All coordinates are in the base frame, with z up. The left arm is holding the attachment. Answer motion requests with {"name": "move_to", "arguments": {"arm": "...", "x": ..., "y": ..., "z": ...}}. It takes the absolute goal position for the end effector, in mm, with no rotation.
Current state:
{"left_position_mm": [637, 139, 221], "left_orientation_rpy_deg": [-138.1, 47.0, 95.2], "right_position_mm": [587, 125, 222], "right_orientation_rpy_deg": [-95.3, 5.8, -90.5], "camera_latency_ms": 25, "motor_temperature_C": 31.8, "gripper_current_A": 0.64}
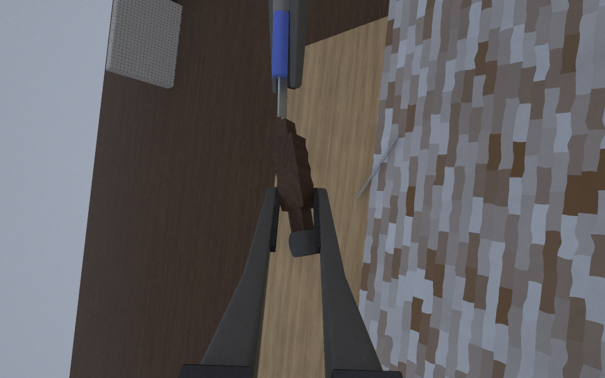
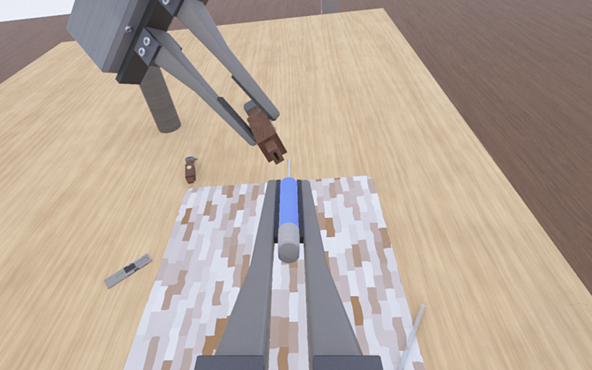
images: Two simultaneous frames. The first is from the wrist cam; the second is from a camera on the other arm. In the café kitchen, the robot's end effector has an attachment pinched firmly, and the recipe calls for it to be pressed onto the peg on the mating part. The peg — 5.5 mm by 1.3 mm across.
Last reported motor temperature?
31.8 C
